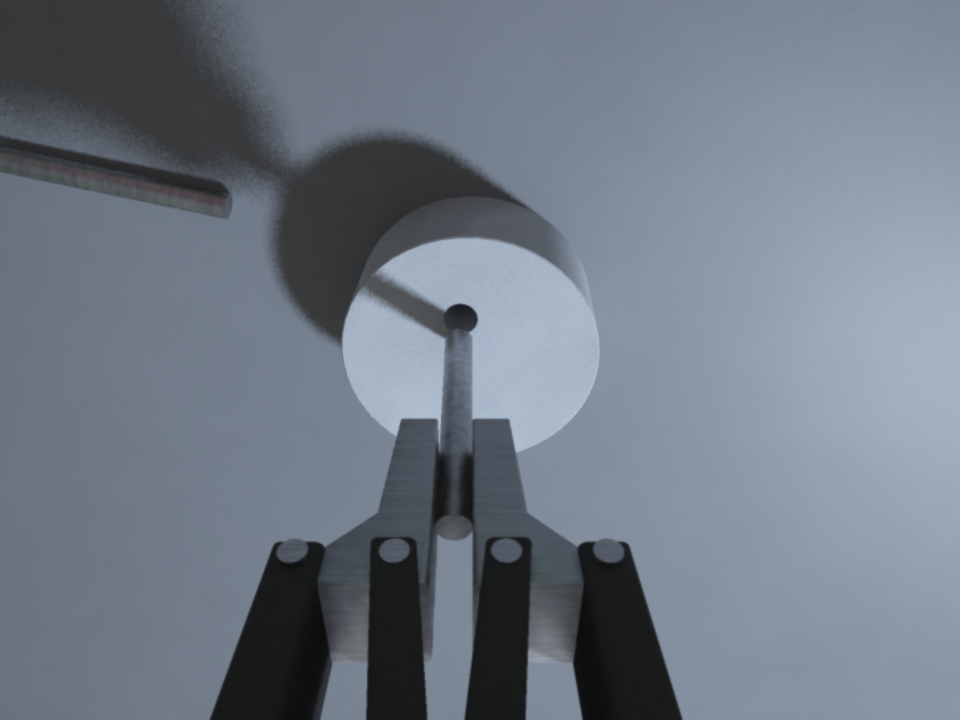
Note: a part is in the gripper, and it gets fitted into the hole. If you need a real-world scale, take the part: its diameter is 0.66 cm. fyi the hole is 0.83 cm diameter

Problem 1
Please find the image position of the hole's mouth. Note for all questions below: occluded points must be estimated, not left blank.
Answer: (460, 318)
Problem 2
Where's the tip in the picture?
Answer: (458, 340)
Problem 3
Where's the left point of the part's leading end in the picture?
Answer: (445, 339)
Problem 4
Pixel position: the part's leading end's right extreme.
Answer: (472, 341)
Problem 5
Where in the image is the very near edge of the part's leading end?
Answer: (460, 329)
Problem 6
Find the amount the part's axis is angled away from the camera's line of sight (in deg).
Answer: 34°
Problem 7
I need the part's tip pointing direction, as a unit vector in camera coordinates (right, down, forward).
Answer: [0.00, -0.58, 0.82]
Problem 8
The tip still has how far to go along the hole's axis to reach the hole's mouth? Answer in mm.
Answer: 3 mm
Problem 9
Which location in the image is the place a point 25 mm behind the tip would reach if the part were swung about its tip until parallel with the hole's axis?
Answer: (451, 399)
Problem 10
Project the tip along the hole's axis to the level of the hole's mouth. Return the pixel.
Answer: (459, 333)
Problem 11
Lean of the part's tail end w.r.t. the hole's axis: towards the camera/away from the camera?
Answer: Away
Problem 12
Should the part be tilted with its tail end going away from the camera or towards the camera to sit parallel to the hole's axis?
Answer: Towards
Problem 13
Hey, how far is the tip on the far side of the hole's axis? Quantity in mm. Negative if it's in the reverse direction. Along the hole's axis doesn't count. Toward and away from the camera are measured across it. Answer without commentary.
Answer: 4
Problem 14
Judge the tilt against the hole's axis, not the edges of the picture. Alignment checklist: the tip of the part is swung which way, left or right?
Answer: left
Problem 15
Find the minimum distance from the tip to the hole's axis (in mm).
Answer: 4 mm
